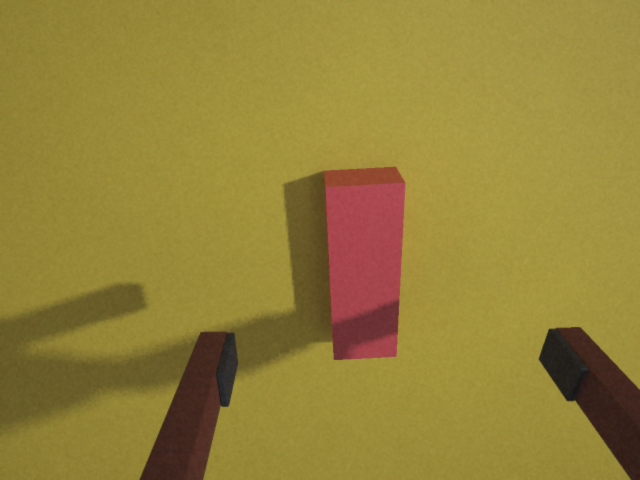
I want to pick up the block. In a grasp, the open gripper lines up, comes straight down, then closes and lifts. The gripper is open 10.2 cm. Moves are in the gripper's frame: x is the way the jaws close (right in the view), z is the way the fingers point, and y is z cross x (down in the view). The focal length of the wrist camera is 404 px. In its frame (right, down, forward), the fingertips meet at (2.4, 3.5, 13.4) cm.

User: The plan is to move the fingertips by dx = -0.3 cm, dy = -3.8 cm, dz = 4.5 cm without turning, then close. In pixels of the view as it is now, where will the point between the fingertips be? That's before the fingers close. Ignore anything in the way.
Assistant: (370, 188)

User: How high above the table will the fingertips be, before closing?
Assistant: 1.1 cm

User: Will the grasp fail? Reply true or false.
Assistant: false

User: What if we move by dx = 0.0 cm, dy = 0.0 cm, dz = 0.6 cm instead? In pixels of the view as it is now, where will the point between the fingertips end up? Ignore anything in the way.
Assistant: (387, 332)

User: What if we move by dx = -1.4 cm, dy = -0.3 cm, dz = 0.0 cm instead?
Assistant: (349, 339)
